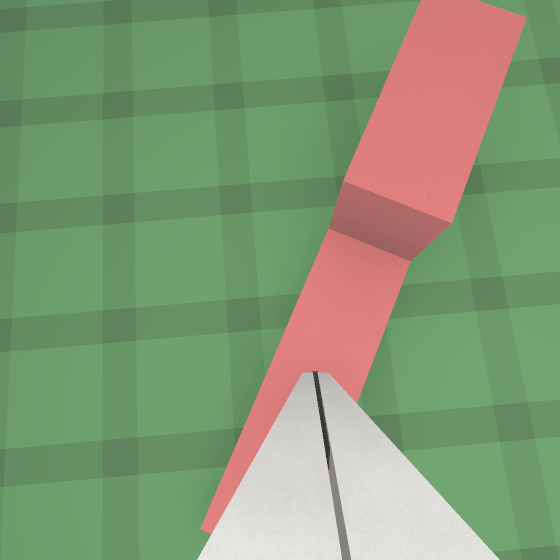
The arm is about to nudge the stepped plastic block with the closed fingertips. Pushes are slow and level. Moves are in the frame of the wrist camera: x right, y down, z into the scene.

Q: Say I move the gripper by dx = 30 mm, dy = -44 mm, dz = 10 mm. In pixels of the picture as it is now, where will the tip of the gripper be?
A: [402, 240]

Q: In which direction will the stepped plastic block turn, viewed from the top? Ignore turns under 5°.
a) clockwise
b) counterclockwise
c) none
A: c
